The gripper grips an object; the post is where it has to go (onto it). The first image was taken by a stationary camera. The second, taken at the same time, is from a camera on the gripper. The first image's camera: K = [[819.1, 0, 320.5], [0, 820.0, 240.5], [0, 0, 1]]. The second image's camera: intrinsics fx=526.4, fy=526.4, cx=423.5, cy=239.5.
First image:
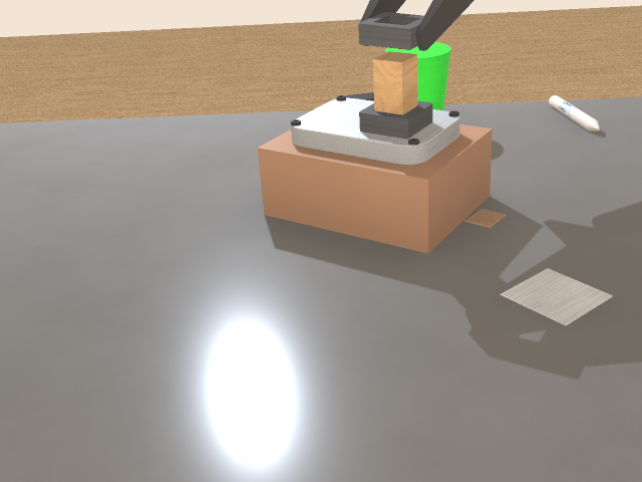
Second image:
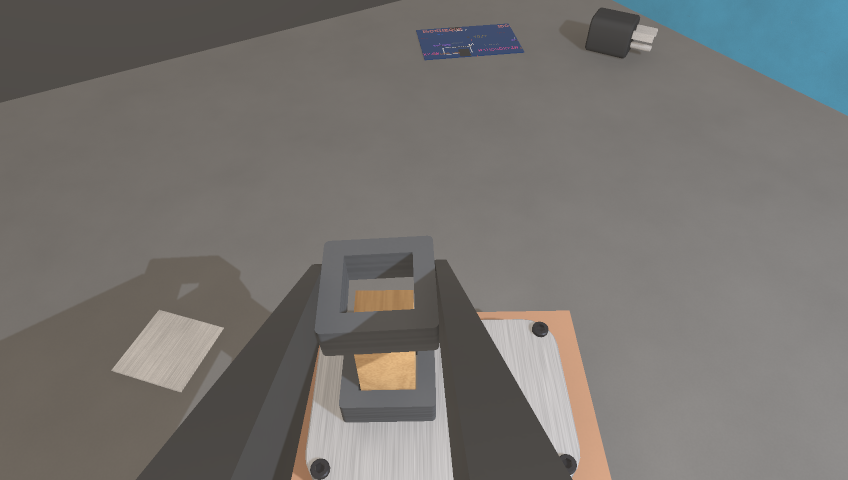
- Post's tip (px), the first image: (395, 56)
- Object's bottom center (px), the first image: (397, 40)
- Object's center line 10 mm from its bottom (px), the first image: (397, 21)
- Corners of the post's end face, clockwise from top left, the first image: (372, 59), (388, 51), (417, 54), (402, 62)
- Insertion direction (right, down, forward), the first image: [0.06, 0.89, 0.46]
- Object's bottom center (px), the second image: (381, 305)
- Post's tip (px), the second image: (383, 314)
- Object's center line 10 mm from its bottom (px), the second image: (378, 283)
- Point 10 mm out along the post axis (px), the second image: (381, 293)
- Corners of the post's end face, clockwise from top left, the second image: (355, 290), (413, 289), (413, 339), (351, 340)
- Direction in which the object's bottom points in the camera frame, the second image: [0.03, 0.67, 0.74]
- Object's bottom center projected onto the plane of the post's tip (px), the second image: (383, 321)
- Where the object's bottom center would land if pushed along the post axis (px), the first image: (397, 55)
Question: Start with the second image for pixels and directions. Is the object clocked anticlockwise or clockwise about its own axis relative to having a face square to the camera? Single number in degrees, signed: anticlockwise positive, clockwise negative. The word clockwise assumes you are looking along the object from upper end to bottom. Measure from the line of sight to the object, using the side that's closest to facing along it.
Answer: -8
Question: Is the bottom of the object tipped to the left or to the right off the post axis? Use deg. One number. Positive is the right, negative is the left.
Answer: 2
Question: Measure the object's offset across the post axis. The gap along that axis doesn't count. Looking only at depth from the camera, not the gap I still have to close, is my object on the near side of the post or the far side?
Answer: It's on the near side.
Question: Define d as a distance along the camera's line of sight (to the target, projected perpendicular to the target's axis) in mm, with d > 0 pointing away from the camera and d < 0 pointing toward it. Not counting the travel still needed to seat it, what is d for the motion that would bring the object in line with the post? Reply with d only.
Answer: 2.5
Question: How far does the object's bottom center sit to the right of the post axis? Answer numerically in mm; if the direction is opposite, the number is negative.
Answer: -0.3
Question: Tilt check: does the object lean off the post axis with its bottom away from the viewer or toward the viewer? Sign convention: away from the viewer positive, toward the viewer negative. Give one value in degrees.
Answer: 1
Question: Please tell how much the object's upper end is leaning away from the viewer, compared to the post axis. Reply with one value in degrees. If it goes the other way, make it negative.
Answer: -1
